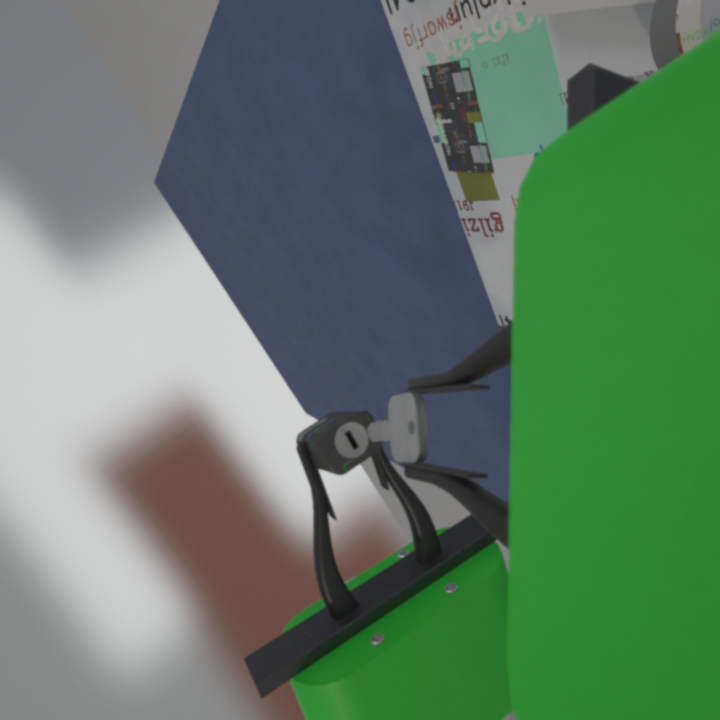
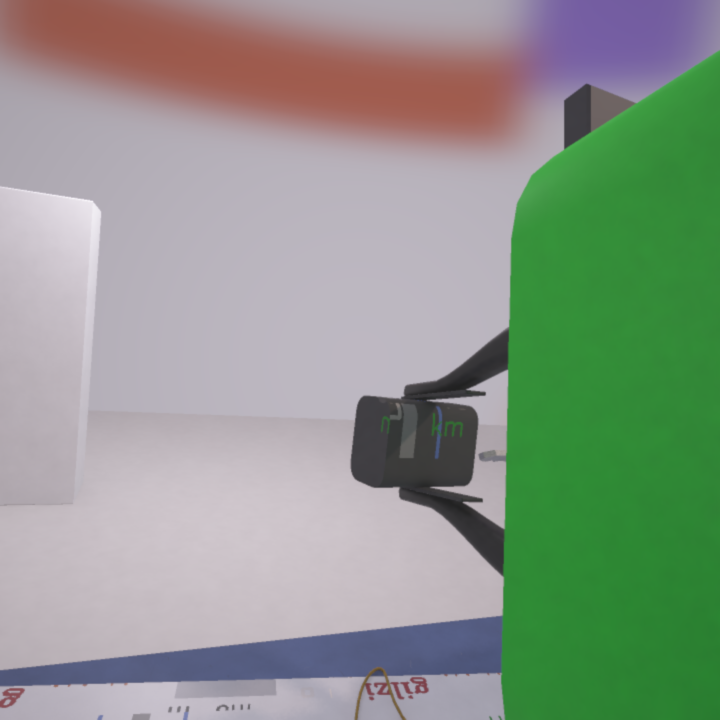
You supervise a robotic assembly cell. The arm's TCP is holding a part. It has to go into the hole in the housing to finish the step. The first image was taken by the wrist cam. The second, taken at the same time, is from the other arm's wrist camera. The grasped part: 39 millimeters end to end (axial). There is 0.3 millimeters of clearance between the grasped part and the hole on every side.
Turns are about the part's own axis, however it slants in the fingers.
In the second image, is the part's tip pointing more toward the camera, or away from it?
toward
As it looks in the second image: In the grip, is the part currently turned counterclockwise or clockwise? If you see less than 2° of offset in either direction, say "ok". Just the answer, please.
clockwise
